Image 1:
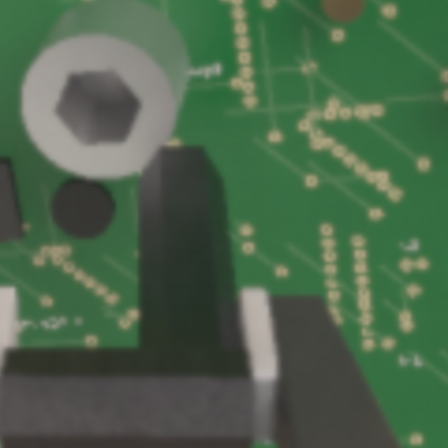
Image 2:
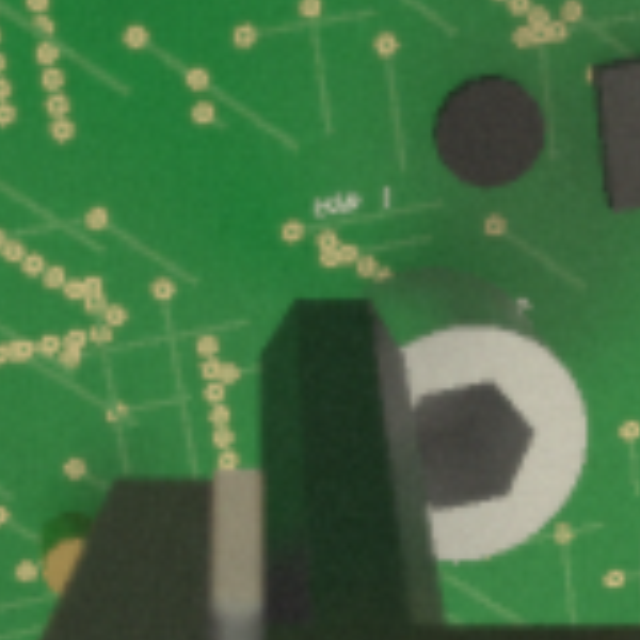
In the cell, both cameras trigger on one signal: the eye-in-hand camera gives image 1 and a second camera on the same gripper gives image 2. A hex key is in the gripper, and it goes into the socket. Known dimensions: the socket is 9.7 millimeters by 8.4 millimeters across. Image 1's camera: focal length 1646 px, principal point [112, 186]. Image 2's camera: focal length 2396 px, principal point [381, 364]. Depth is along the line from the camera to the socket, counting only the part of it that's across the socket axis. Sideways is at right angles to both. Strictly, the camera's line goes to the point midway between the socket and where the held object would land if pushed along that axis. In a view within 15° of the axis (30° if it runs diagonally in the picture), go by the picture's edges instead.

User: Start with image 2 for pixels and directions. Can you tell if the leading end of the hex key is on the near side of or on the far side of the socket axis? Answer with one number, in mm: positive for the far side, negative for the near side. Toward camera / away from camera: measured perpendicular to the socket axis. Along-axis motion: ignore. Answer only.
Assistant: -10.5

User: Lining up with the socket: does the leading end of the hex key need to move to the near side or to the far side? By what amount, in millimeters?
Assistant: far side, 10.5 mm

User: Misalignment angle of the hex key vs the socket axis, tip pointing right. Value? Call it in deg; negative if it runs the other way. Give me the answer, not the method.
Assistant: 8

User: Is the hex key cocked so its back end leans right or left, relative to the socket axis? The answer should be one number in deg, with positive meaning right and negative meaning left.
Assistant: -8

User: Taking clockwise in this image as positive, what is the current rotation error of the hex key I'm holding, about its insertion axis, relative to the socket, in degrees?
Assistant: +9°

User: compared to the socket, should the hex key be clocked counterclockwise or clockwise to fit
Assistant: counterclockwise
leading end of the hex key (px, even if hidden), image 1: [180, 178]
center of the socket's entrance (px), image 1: [98, 108]
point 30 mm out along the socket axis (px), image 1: [41, 241]
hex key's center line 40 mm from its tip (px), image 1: [192, 376]
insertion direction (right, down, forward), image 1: [0.16, -0.44, 0.88]
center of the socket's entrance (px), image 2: [464, 446]
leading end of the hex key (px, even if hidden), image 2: [331, 353]
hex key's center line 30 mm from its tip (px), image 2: [350, 576]
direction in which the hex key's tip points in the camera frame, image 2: [-0.05, -0.38, 0.92]
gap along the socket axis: 0.7 mm
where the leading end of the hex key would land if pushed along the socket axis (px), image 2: [329, 349]
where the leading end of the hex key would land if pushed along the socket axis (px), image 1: [181, 175]

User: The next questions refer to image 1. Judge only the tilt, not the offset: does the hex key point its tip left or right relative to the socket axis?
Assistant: left

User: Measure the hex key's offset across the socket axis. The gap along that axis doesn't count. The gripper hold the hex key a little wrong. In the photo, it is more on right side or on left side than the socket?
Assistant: Right side

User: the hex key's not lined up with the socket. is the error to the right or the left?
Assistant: to the right
